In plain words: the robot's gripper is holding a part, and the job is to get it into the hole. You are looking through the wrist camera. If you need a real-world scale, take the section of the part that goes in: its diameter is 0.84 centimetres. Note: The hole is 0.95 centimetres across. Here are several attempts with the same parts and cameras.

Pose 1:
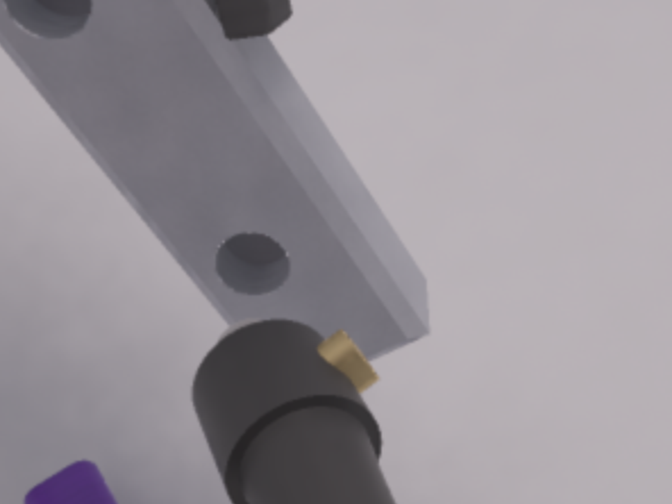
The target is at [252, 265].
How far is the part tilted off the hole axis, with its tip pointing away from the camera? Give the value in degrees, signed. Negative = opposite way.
7

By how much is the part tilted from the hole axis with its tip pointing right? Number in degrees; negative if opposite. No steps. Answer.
-21

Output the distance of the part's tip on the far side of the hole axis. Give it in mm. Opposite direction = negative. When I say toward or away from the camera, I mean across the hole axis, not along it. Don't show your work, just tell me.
3.4

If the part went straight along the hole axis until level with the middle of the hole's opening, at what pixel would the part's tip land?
[258, 289]

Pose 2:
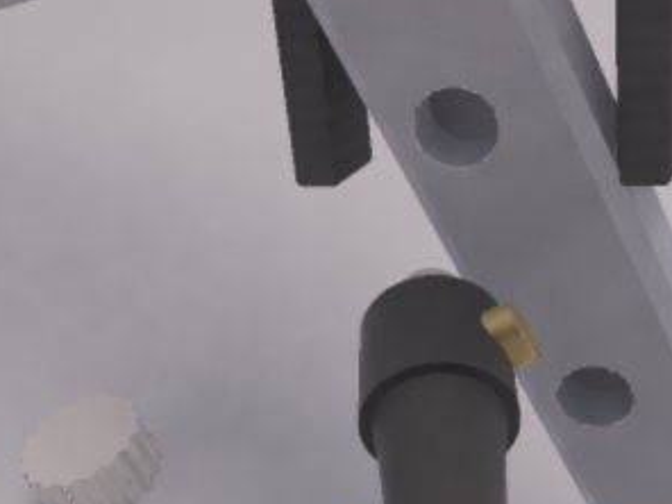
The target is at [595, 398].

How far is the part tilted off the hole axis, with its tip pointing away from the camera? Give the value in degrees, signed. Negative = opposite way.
-1

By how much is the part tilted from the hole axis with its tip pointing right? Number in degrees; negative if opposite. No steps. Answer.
-15

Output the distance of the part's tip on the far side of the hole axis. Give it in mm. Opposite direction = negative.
-11.0

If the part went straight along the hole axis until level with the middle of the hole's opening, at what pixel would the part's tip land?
[434, 284]

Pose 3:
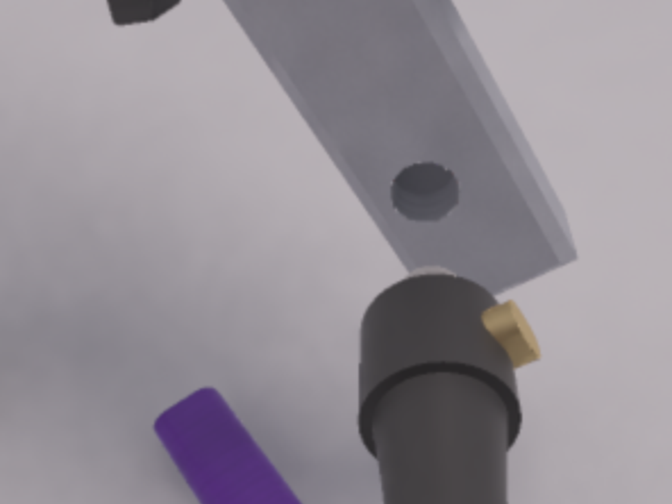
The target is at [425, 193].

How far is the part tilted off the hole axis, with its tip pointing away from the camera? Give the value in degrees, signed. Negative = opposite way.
0

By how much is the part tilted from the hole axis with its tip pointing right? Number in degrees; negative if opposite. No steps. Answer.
0

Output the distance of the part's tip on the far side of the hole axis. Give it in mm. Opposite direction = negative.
0.3

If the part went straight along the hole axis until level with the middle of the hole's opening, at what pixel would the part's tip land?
[423, 195]

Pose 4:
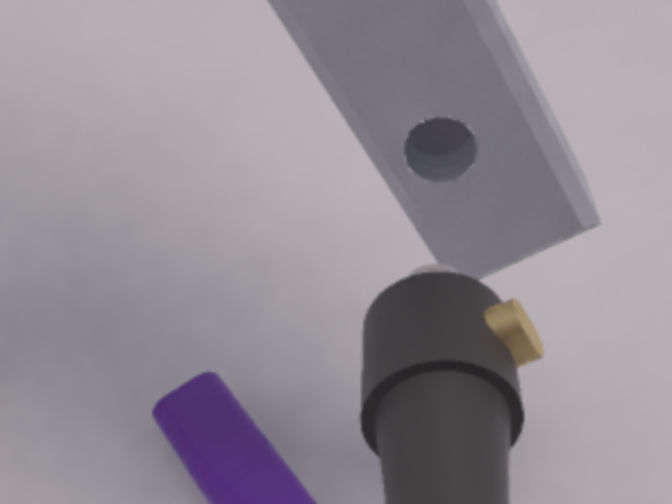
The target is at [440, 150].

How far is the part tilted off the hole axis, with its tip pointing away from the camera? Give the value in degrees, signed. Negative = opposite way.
-1

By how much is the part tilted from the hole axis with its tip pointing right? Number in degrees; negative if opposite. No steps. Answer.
0

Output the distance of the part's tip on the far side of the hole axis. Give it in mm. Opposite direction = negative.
8.5

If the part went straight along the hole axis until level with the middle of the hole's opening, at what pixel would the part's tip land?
[427, 208]

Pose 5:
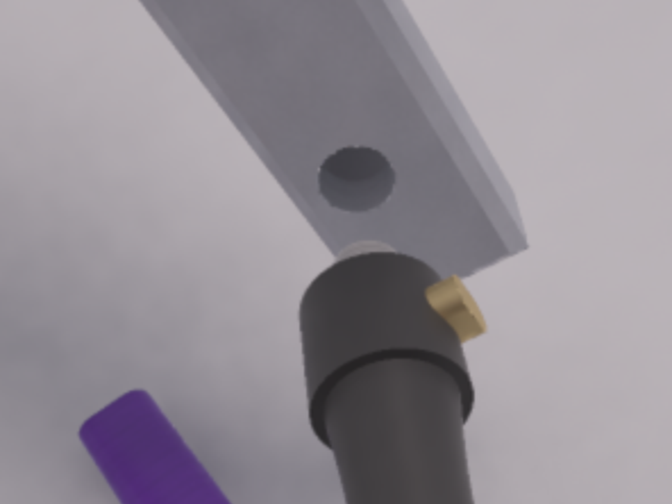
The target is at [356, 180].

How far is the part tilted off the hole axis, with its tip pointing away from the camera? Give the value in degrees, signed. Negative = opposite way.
-3

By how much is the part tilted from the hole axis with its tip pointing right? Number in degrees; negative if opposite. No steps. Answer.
-4

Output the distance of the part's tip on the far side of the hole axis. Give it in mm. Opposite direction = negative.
4.5

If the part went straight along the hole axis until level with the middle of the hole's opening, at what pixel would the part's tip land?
[362, 211]

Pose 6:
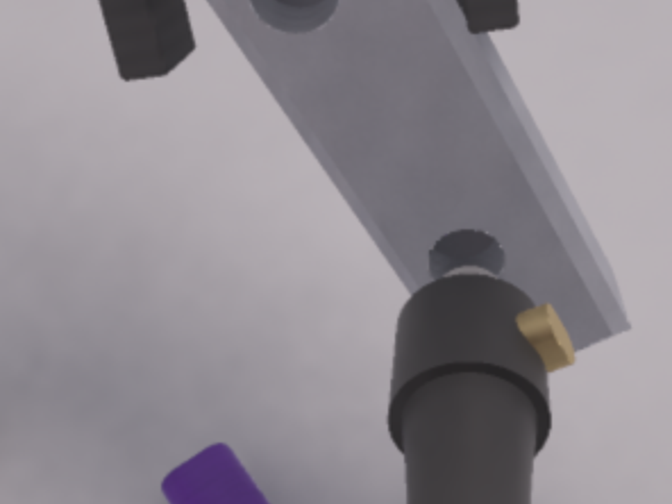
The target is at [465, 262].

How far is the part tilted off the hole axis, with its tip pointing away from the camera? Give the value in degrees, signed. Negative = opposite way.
1

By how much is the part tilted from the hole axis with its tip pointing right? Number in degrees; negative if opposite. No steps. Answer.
4

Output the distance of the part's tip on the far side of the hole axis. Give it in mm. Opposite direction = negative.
0.5

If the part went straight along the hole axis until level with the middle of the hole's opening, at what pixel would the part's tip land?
[466, 265]

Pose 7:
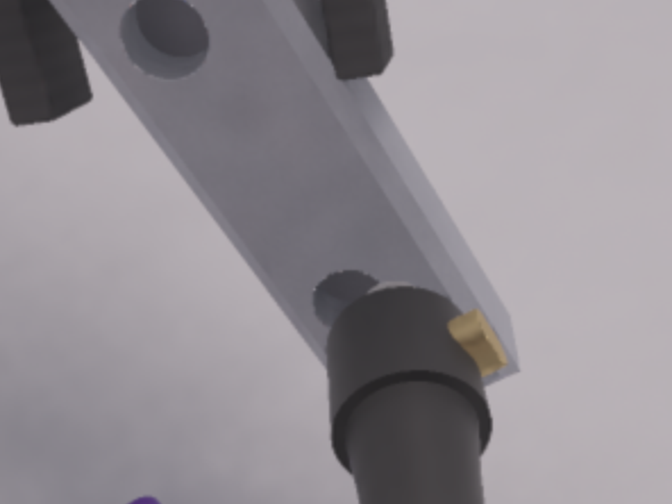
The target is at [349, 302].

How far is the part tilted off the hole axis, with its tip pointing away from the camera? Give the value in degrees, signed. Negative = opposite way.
-2

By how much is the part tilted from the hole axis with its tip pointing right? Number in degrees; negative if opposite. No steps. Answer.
-5

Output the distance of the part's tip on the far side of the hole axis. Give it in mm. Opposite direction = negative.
-3.3

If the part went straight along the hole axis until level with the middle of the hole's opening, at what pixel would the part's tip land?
[393, 281]

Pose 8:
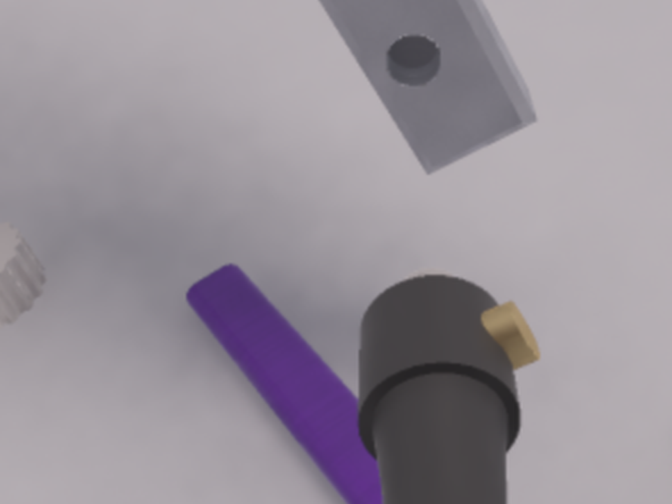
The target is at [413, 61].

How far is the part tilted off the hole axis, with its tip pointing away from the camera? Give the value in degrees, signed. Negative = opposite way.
0

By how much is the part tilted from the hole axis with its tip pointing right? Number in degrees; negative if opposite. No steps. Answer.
0

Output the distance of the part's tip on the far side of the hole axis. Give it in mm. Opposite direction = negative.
0.0

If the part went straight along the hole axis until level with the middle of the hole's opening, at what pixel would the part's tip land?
[413, 61]
